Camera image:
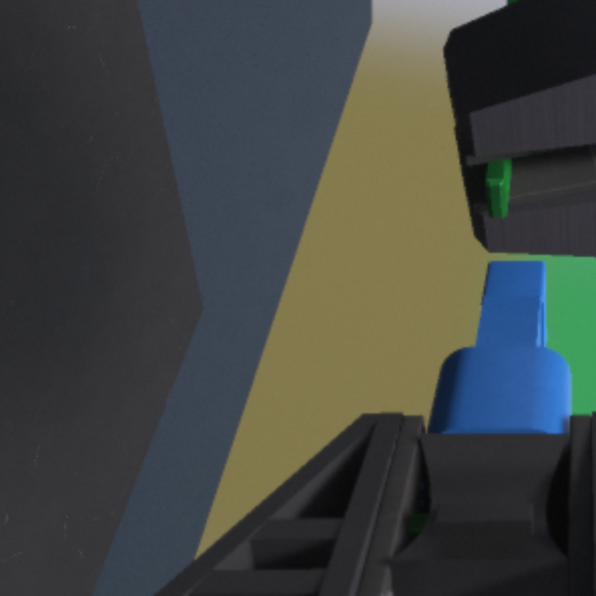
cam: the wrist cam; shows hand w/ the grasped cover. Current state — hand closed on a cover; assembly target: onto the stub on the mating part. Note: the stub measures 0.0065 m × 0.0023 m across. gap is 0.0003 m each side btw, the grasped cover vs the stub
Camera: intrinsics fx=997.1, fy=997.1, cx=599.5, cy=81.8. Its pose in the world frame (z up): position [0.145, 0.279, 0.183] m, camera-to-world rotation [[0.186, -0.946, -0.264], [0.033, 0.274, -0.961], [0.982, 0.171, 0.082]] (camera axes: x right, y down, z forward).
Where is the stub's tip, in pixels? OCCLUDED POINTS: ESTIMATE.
(495, 201)
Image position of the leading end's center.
(517, 302)
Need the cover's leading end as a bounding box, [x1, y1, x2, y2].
[487, 259, 546, 342]
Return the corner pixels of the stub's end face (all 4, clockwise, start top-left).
(486, 183), (502, 183), (504, 219), (489, 219)
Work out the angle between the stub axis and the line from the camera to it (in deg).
46
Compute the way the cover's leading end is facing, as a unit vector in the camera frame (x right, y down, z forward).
[-0.02, -0.32, 0.95]
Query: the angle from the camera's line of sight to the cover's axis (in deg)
32
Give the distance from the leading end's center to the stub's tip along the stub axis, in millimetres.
13.3
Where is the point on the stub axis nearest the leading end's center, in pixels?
(487, 286)
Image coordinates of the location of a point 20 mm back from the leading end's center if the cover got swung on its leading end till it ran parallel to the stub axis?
(505, 465)
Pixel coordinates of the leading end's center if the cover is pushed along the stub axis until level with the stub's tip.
(523, 216)
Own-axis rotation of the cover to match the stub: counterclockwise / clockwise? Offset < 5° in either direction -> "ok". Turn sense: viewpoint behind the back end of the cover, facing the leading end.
ok
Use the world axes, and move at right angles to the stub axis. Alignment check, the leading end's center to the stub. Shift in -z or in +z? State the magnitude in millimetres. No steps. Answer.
3.7 mm -z
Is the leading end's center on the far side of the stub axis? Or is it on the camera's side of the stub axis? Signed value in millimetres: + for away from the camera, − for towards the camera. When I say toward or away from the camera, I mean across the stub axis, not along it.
2.3
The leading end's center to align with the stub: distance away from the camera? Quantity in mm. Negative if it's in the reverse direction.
-2.3
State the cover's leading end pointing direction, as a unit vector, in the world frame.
[0.05, -1.00, 0.00]
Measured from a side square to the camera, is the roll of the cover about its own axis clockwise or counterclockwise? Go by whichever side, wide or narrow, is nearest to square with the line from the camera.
counterclockwise
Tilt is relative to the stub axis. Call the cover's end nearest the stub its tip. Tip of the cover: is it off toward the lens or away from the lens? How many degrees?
Away from the lens, 20°
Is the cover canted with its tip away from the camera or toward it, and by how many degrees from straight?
Tip away from the camera, 20°
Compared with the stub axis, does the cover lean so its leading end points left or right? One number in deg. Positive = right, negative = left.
2
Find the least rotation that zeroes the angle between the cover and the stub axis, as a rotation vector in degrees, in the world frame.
[3, 0, 20]
